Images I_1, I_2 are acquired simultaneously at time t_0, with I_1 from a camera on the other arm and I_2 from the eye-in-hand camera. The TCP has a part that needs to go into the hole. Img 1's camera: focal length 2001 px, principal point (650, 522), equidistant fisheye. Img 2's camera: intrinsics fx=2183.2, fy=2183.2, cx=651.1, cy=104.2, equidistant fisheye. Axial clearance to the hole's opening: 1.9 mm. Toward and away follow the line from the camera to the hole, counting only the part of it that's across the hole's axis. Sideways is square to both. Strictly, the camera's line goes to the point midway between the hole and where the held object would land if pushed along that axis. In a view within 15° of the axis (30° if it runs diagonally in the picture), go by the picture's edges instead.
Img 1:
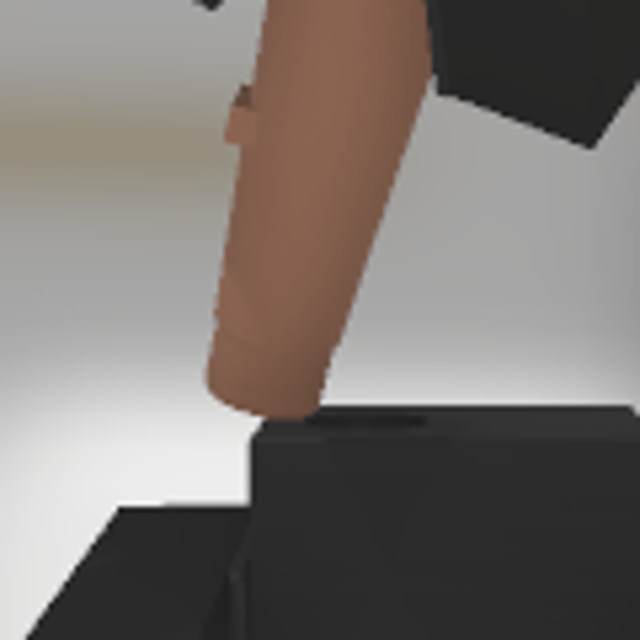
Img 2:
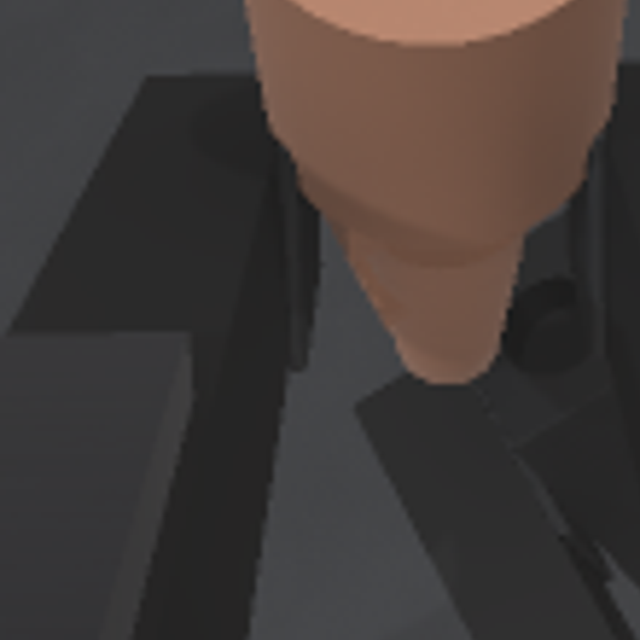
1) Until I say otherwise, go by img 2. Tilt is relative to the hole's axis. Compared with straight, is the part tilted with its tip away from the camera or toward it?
It's tilted with its tip away from the camera.
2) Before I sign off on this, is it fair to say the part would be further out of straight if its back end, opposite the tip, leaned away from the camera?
No
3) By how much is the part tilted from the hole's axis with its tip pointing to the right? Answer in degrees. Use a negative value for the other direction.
-12
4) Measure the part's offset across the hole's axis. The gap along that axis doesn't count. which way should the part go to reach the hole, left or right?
right
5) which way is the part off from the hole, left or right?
left
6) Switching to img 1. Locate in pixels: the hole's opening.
(367, 421)
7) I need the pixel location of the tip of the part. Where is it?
(261, 394)
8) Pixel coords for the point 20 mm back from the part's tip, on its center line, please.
(313, 181)
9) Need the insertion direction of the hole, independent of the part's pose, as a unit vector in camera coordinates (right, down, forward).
[-0.01, 0.98, 0.19]
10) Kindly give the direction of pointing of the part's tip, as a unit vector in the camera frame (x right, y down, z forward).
[-0.29, 0.87, 0.40]
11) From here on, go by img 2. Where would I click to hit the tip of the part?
(447, 337)
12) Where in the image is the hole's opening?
(552, 326)
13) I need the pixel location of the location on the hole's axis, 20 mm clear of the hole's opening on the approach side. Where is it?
(484, 235)
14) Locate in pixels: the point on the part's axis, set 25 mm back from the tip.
(444, 244)
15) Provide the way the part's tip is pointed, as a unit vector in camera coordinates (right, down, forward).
[-0.07, 0.43, 0.90]
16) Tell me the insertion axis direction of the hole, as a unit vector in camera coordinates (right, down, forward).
[0.27, 0.50, 0.82]
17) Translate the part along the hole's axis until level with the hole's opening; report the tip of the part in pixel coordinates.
(454, 344)
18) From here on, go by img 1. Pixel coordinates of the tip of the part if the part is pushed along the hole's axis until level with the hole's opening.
(261, 415)
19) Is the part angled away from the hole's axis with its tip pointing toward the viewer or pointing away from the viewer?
away
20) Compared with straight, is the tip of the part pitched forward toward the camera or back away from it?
The tip is pitched back away from the camera.
